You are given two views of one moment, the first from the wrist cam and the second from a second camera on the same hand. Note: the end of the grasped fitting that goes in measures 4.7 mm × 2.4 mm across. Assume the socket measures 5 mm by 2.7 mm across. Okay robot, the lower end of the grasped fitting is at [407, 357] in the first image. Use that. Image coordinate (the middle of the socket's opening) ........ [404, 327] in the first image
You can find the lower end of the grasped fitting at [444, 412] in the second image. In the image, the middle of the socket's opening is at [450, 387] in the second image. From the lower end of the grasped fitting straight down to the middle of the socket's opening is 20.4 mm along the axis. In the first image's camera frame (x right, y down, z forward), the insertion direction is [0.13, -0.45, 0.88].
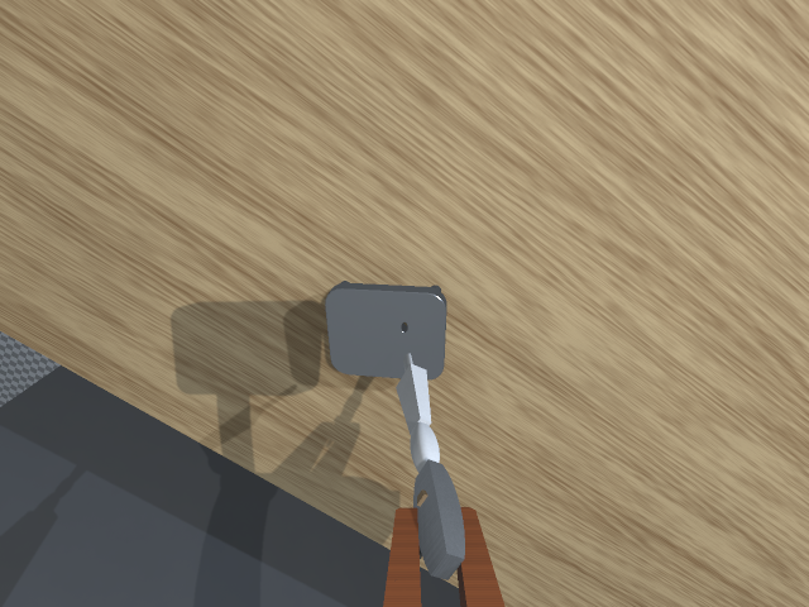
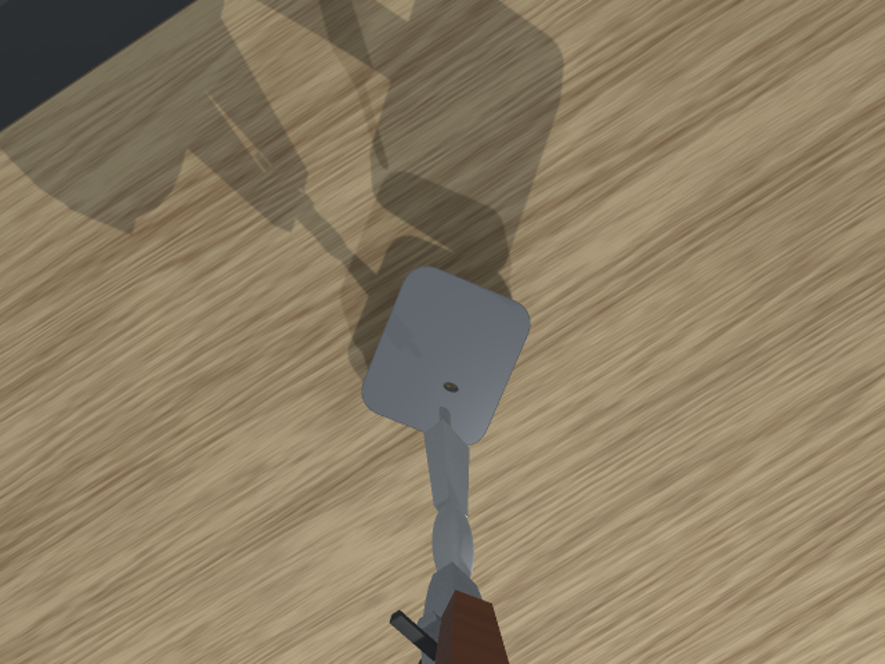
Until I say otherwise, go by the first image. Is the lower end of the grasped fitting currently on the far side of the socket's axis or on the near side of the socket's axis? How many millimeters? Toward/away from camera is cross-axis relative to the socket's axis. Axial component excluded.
far side, 0.6 mm
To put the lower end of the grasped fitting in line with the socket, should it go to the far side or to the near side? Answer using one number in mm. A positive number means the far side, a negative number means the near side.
-0.6
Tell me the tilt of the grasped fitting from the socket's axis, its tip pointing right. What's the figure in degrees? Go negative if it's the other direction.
-11
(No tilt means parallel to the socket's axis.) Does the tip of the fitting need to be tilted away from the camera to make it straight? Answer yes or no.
no
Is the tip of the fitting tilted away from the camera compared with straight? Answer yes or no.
yes
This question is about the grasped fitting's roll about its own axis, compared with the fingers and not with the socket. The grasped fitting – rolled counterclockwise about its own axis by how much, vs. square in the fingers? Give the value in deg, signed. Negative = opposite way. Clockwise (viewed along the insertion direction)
-28
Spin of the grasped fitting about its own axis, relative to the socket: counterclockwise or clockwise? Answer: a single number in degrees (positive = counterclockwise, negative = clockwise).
-28
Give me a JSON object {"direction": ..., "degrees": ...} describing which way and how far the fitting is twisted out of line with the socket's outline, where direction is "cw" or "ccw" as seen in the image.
{"direction": "cw", "degrees": 28}
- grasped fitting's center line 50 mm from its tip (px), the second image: [452, 541]
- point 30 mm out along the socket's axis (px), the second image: [455, 411]
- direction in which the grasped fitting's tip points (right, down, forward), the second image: [-0.02, -0.33, 0.94]
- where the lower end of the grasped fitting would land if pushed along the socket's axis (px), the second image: [442, 395]
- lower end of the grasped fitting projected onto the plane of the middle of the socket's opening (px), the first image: [412, 330]
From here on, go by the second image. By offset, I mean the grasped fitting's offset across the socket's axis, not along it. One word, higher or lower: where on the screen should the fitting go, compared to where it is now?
higher
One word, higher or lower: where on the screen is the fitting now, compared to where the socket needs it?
lower
